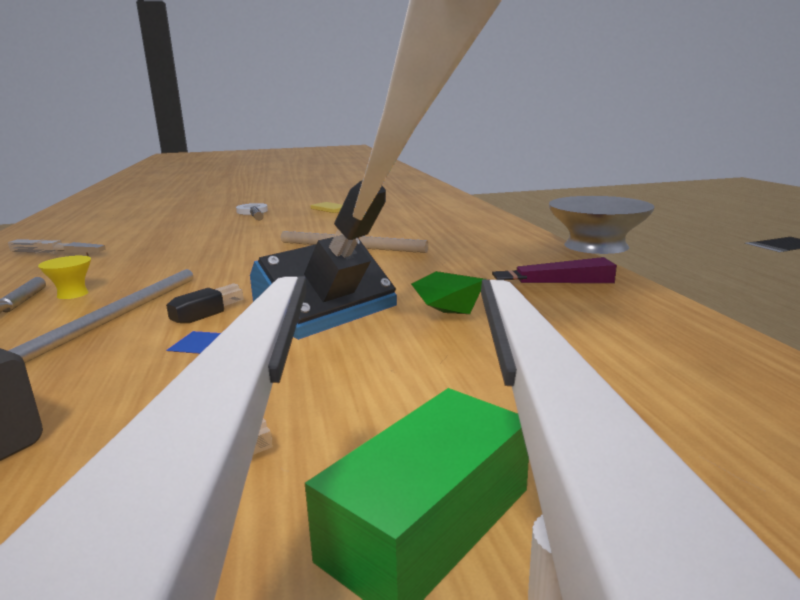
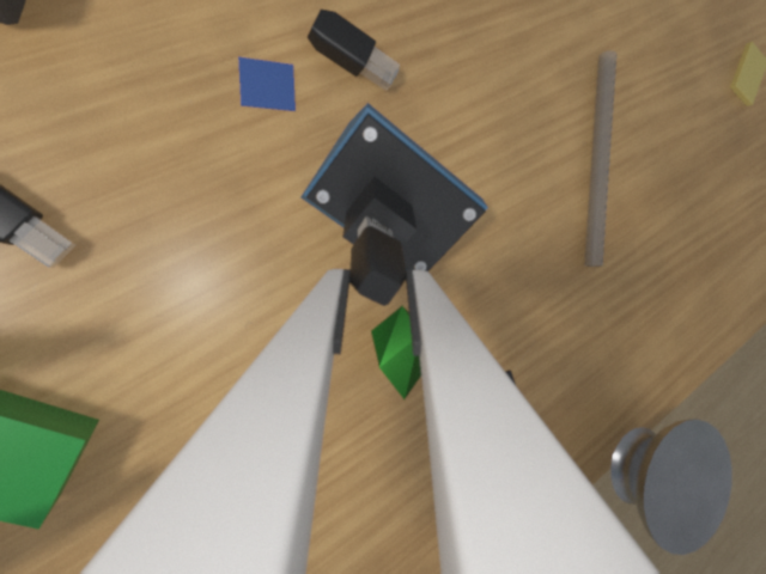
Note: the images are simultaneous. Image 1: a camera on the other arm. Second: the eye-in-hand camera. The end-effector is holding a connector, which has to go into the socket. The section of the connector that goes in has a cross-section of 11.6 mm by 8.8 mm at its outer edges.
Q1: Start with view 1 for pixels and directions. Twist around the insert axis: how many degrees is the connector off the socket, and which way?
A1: 6.7°, counterclockwise
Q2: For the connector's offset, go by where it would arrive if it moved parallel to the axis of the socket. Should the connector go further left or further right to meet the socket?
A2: right
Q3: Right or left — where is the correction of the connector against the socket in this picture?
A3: Right
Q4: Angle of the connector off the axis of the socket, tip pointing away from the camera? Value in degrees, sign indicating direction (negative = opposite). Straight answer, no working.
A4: -1.7
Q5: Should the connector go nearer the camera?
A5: No
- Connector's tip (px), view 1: x=340, y=249
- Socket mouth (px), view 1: x=344, y=250
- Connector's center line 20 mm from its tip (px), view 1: x=354, y=221
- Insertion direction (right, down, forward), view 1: [-0.39, 0.61, 0.69]
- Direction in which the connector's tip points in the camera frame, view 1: [-0.41, 0.62, 0.67]
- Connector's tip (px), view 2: x=374, y=229
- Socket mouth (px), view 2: x=379, y=233
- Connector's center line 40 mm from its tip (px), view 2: x=378, y=283
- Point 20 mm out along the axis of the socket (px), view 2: x=380, y=256
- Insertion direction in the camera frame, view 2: [-0.02, -0.51, 0.86]
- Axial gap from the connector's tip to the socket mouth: 1.2 mm
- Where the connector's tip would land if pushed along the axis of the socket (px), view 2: x=374, y=228
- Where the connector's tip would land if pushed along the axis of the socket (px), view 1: x=340, y=251
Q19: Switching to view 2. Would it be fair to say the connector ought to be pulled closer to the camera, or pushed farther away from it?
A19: pushed
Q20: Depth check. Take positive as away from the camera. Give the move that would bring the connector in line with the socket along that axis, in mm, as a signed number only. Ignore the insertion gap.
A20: +2.2
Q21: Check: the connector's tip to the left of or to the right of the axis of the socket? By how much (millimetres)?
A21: Left, 1.9 mm
